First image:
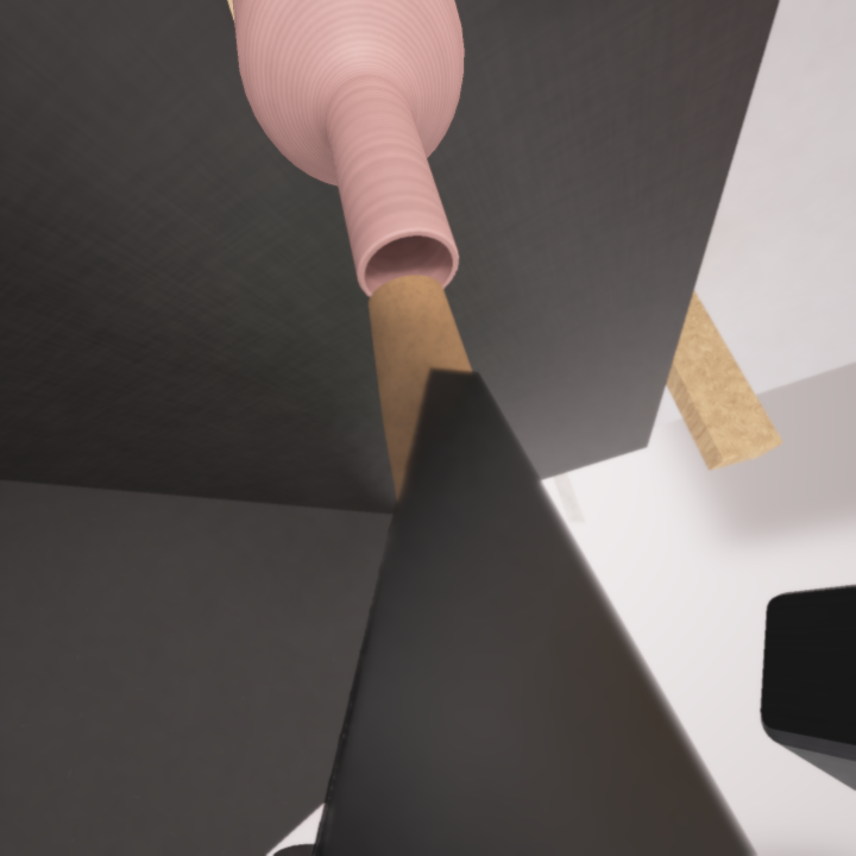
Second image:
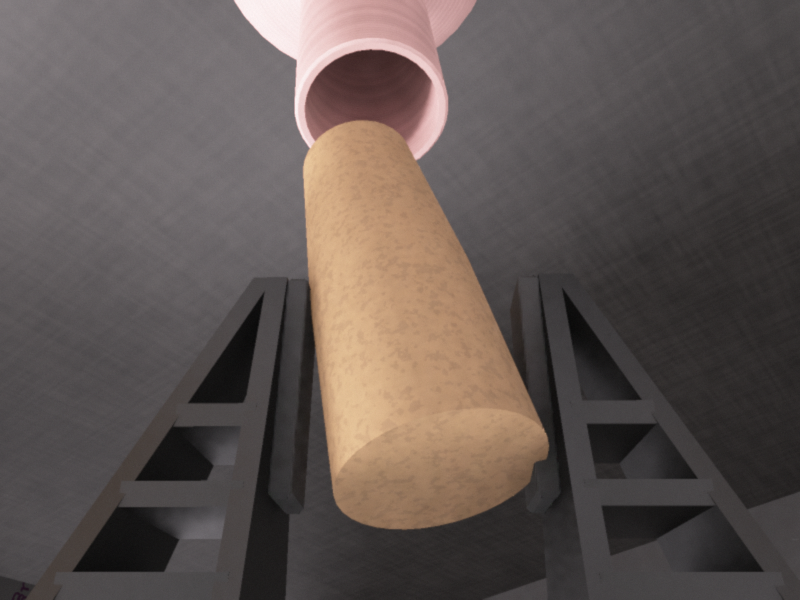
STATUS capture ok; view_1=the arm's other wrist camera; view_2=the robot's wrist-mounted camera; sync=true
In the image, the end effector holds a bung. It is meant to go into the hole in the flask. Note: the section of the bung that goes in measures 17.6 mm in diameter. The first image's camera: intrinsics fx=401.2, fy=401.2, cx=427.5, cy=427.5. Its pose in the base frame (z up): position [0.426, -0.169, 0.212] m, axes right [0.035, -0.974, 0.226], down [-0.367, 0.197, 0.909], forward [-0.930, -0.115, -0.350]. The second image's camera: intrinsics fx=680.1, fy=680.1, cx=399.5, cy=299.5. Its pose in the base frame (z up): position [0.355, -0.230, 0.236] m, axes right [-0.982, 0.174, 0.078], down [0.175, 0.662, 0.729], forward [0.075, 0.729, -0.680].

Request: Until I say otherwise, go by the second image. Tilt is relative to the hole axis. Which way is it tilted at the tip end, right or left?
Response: left
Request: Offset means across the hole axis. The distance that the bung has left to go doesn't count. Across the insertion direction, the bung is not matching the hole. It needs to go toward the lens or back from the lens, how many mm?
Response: Toward the lens, 3 mm.
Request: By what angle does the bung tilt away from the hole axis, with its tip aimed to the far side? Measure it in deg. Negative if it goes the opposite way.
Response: 1
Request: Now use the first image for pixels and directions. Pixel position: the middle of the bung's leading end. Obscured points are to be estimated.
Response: (406, 299)
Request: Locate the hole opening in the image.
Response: (409, 272)
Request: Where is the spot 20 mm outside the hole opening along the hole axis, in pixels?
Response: (431, 356)
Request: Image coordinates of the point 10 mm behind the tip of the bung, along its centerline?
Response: (417, 347)
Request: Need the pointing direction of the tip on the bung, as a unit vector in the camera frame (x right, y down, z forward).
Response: [-0.22, -0.95, 0.23]
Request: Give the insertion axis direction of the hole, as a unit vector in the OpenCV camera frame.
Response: [-0.23, -0.91, 0.35]
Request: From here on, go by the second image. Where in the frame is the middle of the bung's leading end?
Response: (358, 169)
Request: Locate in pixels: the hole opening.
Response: (372, 113)
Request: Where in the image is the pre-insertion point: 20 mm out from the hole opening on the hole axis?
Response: (381, 206)
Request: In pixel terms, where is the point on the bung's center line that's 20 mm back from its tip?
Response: (387, 272)
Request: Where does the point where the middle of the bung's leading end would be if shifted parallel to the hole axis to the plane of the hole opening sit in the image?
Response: (356, 132)
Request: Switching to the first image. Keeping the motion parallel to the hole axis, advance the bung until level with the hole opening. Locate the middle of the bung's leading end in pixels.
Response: (397, 264)
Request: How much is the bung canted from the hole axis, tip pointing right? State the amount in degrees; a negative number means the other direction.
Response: 1
